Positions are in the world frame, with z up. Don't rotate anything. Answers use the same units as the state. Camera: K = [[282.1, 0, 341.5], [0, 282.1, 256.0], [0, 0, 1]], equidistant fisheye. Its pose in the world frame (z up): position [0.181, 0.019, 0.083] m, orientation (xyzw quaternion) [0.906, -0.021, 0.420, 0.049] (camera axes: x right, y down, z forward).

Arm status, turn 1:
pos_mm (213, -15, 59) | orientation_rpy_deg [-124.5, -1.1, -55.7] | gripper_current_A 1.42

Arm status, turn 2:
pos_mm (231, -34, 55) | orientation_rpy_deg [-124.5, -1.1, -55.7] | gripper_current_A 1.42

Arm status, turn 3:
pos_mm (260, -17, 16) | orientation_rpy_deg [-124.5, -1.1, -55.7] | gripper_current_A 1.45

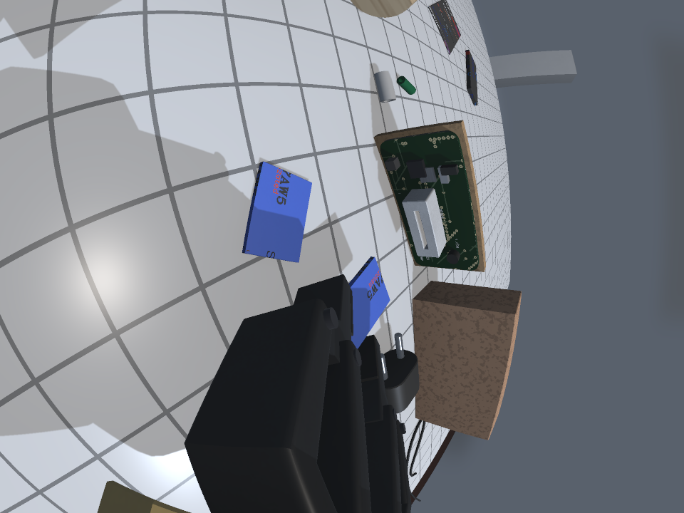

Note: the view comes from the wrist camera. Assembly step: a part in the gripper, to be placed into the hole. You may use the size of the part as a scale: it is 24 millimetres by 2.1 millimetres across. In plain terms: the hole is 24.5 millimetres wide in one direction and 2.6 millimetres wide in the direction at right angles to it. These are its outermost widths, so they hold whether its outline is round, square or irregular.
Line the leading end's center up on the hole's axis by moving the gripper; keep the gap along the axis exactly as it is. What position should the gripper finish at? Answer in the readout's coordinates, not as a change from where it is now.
(262, -21, 17)

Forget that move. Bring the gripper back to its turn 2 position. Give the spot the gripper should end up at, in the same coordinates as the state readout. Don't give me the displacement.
(231, -34, 55)
